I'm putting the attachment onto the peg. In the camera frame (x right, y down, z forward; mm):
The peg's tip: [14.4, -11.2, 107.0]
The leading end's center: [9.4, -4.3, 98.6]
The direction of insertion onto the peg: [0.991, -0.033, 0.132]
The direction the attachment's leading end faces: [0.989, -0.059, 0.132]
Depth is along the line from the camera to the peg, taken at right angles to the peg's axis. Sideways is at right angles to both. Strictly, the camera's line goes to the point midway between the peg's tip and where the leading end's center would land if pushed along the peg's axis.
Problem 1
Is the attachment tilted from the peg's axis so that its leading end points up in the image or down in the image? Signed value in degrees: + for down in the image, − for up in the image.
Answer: -1.5
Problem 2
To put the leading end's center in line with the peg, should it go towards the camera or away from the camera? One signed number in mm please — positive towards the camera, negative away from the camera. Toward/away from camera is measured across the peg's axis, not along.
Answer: -8.1
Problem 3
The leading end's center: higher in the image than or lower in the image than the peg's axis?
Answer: Lower
